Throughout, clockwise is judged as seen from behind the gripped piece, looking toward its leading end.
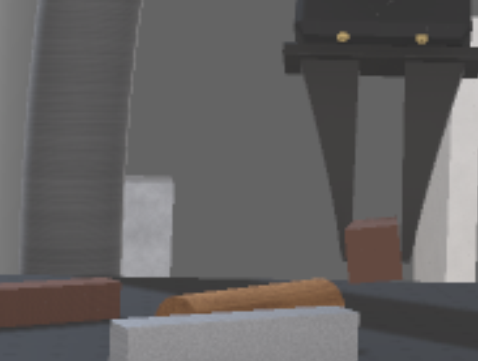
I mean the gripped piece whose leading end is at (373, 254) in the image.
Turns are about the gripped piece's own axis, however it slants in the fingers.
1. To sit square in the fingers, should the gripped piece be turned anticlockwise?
yes
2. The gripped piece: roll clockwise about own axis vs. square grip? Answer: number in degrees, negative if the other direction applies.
7
